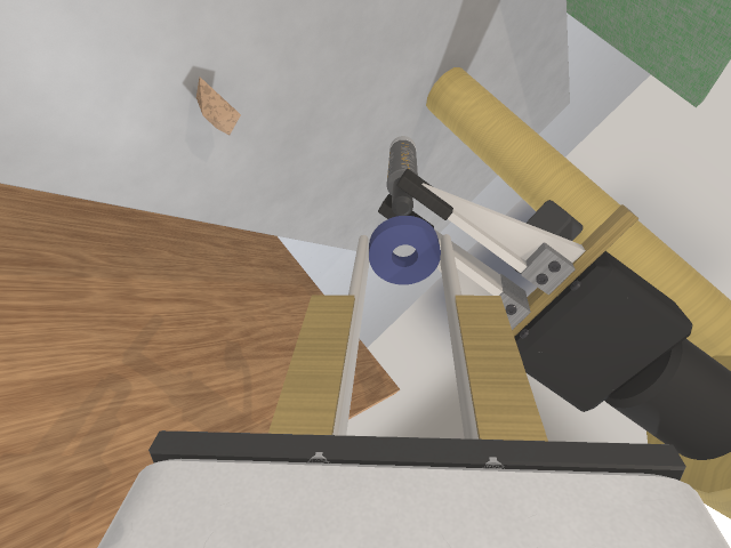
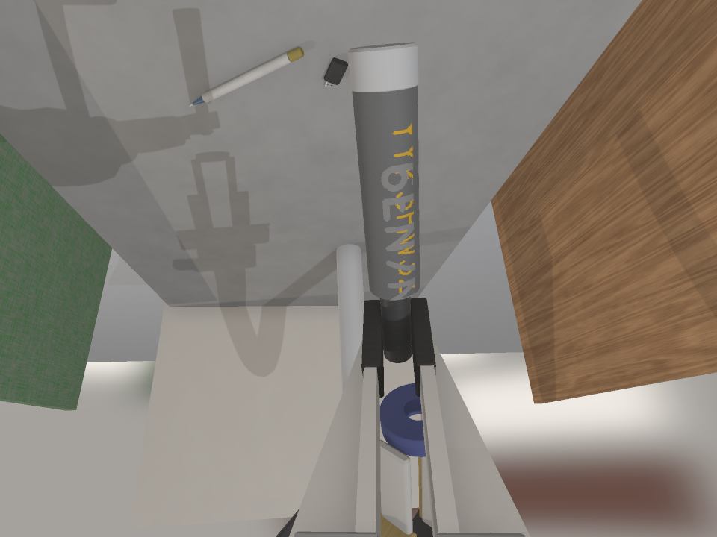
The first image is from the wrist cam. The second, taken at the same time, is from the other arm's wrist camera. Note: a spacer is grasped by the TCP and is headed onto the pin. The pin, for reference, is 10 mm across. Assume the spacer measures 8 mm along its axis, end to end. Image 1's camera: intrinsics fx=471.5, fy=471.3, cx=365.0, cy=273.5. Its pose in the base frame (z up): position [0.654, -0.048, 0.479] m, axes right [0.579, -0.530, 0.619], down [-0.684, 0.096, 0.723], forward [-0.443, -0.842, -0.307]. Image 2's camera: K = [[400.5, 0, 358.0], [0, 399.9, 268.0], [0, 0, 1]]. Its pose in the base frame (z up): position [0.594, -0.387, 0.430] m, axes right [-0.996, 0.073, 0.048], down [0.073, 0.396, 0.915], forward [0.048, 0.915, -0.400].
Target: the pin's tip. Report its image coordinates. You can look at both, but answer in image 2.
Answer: (398, 357)

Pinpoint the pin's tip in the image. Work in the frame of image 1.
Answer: (402, 208)

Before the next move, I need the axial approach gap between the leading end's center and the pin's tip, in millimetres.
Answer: 21.6 mm

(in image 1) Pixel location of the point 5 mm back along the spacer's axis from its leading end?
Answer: (404, 252)

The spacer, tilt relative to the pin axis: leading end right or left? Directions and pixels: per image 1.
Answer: left

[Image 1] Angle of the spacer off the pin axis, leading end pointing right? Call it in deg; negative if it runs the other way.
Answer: -3

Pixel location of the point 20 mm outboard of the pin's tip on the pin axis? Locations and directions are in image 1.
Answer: (402, 226)

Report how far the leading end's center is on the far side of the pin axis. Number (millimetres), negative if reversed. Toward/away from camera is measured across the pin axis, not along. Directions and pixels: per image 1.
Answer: 8.4

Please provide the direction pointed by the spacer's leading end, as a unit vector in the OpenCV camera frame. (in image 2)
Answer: [-0.13, -0.90, -0.42]

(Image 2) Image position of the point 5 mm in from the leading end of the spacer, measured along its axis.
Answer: (418, 419)

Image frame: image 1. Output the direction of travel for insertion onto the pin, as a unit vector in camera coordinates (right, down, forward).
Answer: [0.07, -0.50, 0.86]

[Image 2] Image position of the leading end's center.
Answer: (418, 409)

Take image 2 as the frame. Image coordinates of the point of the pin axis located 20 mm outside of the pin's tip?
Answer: (399, 395)

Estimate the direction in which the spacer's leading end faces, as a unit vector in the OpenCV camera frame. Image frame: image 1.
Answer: [0.01, -0.58, 0.81]

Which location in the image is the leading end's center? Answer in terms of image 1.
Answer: (403, 245)

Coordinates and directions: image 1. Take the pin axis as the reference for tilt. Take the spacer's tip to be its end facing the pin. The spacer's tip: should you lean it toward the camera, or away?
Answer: away

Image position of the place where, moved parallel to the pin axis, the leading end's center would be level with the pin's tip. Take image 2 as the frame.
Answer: (417, 367)

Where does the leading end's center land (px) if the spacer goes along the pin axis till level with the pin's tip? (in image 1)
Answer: (403, 225)

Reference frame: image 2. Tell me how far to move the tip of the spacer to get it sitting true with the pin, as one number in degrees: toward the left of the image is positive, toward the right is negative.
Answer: -3°

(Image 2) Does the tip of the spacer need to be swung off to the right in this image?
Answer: Yes.
